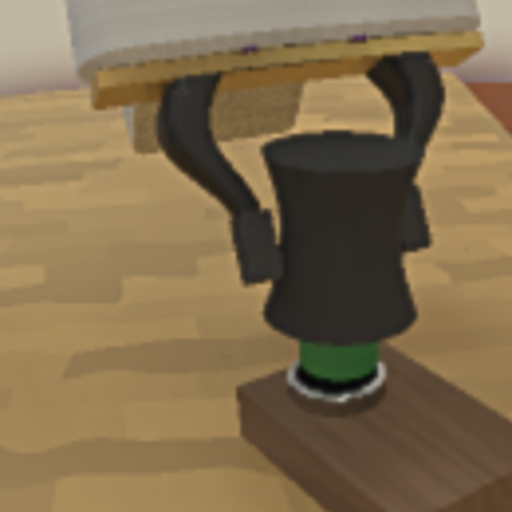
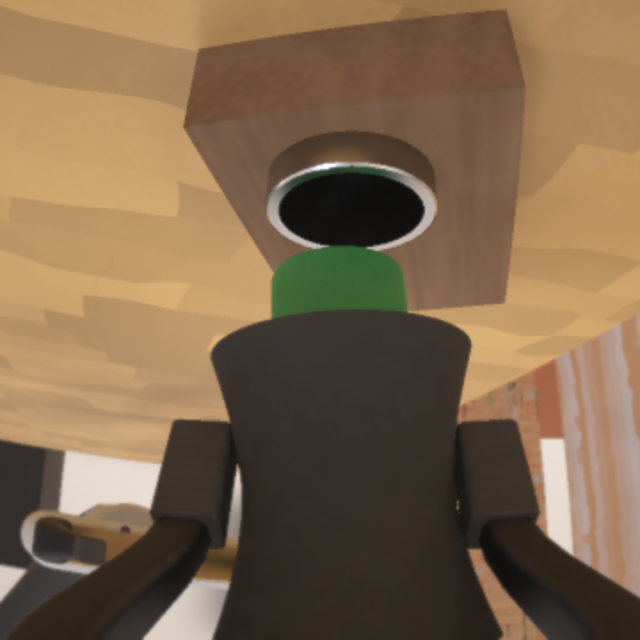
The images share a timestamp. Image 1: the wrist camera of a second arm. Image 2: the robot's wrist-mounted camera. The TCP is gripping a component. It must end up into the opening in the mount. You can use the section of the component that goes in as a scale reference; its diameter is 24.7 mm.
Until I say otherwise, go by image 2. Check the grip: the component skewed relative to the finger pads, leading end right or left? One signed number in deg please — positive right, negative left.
-3

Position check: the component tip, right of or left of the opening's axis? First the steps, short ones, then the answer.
Leading end at (337, 276), opening at (351, 214)
Gap along the axis ≈ 8.7 mm
Pushed straight in, it lands at (337, 235)
Its miss has a component of 13.7 px left
Scale that way ≈ 5.34 px/mm
Offset = 13.7 / 5.34 = 2.6 mm
=> Left

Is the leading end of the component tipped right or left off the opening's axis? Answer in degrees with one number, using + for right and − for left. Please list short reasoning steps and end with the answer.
Leading end at (337, 276)
50 mm back along its center line: (351, 552)
If it were straight, that would be at (336, 553)
The difference has a component of 15.0 px right
At about 6.25 px/mm, that's 15.0 / 6.25 = 2.4 mm
Its tail end leans asin(2.4 / 50) = 3° that way, so its leading end points left
=> -3

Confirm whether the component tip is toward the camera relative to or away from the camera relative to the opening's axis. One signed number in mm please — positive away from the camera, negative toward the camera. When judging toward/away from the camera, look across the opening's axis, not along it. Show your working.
Image 2: leading end at (337, 276), opening at (351, 214)
Image 1: leading end at (339, 360), opening at (336, 371)
Let g be the gap along the axis, d the offset away from image 2's camera, and s the offset to the right in image 2
s ≈ -2.6 mm
In image 2 it looks 11.6 mm out along the axis: 0.86 g + 0.51 d + 0.01 s = 11.6
In image 1 it looks 3.2 mm out along the axis: 0.86 g - 0.46 d + 0.2 s = 3.2
Solving: g = 8.7 mm, d = 8.2 mm
=> 8.2

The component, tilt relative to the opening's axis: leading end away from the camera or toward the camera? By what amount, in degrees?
Away, 1°

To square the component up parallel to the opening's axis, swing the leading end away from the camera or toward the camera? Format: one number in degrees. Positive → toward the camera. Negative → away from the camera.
1

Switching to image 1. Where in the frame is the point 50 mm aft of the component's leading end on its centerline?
(341, 203)

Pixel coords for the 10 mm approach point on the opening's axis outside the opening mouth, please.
(335, 343)

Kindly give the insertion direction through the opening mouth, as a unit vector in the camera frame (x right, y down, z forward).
[-0.03, 0.89, 0.46]

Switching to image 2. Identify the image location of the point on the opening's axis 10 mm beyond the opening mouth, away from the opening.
(351, 263)

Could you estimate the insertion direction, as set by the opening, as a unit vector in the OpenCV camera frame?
[0.00, -0.86, 0.51]

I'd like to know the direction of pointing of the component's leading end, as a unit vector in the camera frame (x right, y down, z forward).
[-0.05, -0.85, 0.53]

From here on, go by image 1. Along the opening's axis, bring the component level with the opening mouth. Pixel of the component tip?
(340, 385)
